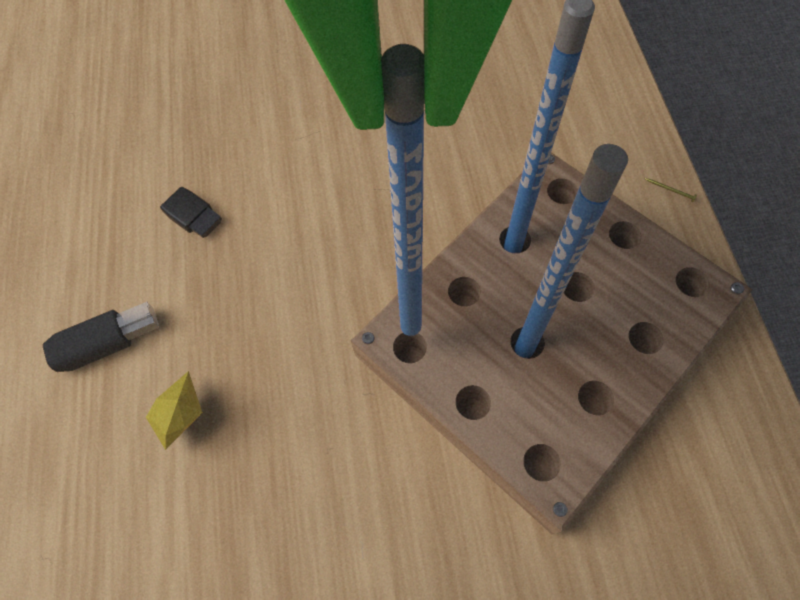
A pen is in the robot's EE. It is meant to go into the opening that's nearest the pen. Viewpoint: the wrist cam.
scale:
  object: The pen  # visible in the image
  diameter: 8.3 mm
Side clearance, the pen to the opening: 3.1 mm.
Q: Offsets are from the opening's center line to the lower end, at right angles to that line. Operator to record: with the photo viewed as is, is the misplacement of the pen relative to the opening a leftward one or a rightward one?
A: Rightward
